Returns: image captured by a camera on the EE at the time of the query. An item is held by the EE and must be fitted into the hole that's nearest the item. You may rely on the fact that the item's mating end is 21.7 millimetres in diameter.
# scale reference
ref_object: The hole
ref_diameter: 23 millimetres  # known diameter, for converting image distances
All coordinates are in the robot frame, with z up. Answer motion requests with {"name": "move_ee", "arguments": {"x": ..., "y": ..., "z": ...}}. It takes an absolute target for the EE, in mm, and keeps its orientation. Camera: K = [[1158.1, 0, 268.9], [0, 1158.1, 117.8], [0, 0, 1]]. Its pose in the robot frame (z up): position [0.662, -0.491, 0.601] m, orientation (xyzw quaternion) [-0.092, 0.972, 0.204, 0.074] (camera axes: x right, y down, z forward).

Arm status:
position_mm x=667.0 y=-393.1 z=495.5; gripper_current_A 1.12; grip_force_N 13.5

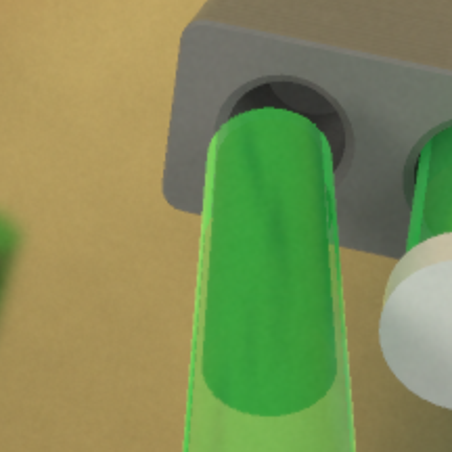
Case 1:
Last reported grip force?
13.5 N
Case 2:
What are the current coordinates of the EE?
x=667.0 y=-393.1 z=495.5
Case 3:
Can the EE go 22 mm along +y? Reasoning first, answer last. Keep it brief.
Now at x=667.0 y=-393.1 z=495.5
Move by x=0.0 y=22.0 z=0.0
x: 667.0 + 0.0 = 667.0
y: -393.1 + 22.0 = -371.1
z: 495.5 + 0.0 = 495.5
Answer: {"name": "move_ee", "arguments": {"x": 667.0, "y": -371.1, "z": 495.5}}
